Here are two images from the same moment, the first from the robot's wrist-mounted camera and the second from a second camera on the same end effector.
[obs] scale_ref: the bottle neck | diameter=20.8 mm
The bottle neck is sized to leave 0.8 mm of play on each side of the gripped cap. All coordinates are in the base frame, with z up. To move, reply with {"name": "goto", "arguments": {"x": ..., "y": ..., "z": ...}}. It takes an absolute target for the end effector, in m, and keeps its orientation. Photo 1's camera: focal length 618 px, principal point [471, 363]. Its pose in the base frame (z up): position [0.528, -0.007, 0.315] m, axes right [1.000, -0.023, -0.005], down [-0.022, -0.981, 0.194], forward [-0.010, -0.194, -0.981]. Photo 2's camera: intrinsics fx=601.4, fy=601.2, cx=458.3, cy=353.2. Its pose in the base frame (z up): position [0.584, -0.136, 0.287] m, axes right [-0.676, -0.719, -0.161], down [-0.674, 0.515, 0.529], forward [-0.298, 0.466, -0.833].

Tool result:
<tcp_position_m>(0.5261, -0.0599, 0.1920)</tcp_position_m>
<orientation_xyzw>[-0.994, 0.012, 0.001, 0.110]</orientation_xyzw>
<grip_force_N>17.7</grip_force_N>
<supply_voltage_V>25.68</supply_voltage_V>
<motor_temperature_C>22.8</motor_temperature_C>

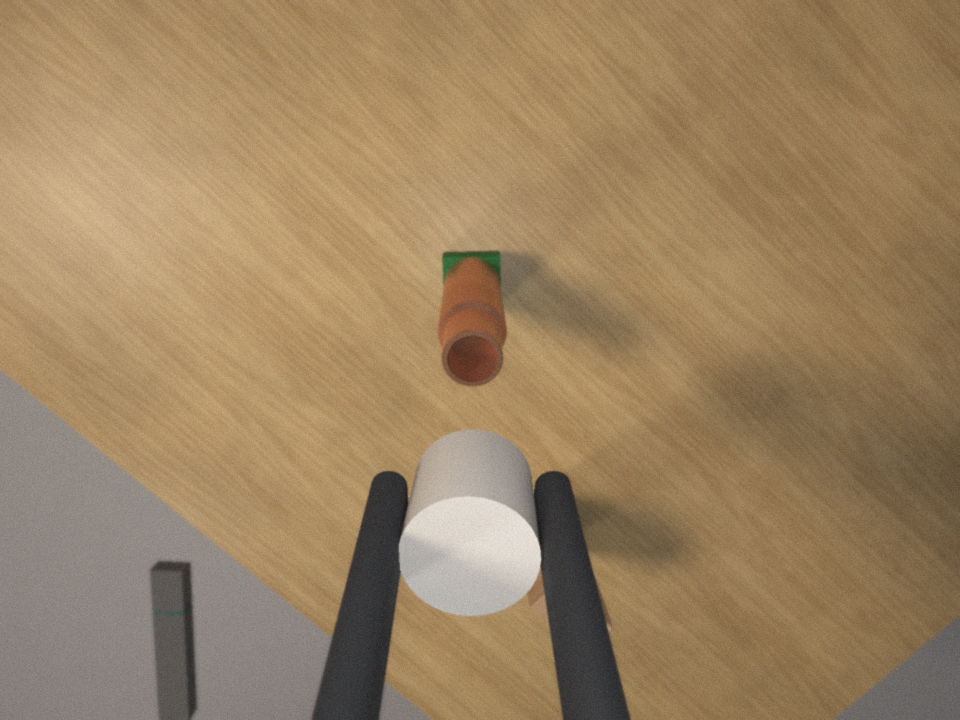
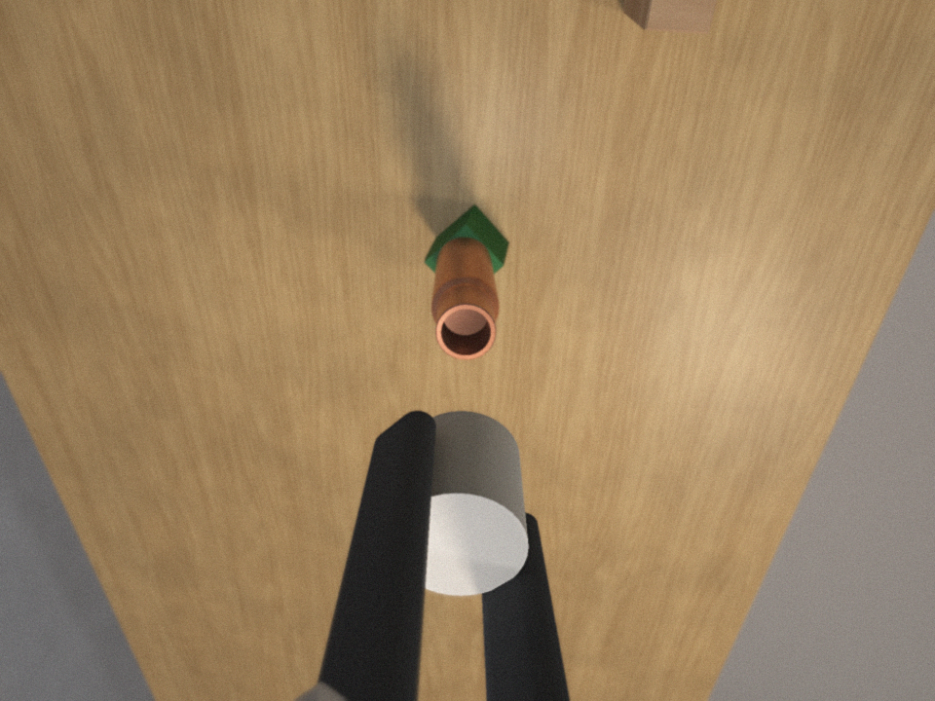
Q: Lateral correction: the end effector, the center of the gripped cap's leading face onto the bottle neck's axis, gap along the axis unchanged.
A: {"name": "goto", "arguments": {"x": 0.5260, "y": -0.0619, "z": 0.1916}}

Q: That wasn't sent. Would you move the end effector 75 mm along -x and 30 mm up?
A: {"name": "goto", "arguments": {"x": 0.4511, "y": -0.0599, "z": 0.2220}}
